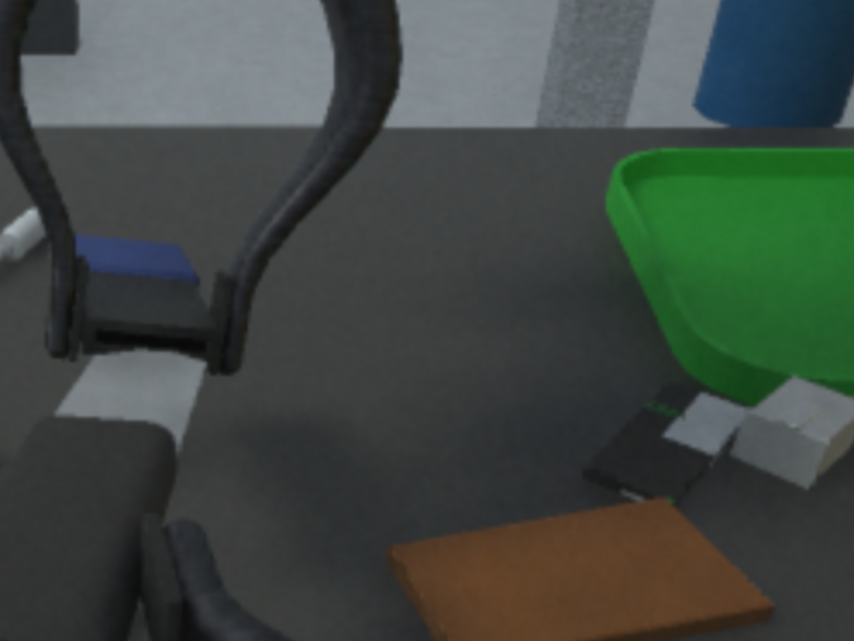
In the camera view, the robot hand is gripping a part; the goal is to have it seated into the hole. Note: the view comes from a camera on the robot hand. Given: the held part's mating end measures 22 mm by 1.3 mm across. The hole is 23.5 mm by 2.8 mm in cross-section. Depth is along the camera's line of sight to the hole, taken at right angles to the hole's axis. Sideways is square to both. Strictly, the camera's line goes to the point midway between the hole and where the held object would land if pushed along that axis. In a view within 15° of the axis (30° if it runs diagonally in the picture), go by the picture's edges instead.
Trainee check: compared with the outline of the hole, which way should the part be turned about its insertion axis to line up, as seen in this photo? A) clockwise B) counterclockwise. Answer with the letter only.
A

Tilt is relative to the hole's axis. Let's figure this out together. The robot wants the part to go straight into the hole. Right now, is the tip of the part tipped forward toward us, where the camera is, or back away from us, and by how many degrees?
Back away from us, 9 degrees.

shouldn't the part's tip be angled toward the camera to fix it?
yes

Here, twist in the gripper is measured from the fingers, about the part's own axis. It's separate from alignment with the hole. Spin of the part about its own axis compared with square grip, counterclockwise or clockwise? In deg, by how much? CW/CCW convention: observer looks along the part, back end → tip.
0 degrees

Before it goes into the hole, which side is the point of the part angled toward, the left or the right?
It's angled toward the right.

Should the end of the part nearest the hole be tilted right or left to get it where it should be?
left

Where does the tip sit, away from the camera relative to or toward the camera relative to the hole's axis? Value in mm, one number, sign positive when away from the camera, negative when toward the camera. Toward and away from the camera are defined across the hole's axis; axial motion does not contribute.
0.8

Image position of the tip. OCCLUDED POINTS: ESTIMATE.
(154, 352)

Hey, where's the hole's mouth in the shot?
(152, 342)

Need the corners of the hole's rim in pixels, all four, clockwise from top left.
(96, 330), (209, 341), (207, 354), (95, 343)

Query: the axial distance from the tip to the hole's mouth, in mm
3.9

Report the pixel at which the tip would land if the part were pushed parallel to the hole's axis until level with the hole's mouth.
(152, 346)
